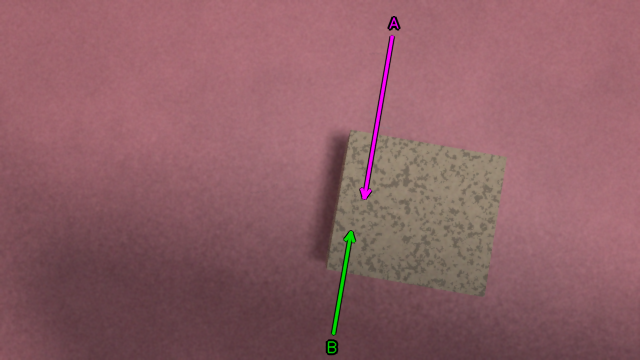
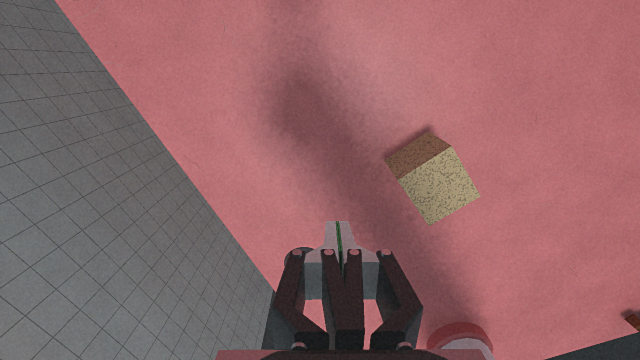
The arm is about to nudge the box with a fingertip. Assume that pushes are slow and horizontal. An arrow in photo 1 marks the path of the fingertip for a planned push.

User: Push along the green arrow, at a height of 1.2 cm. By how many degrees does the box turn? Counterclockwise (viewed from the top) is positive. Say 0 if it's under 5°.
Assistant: -41
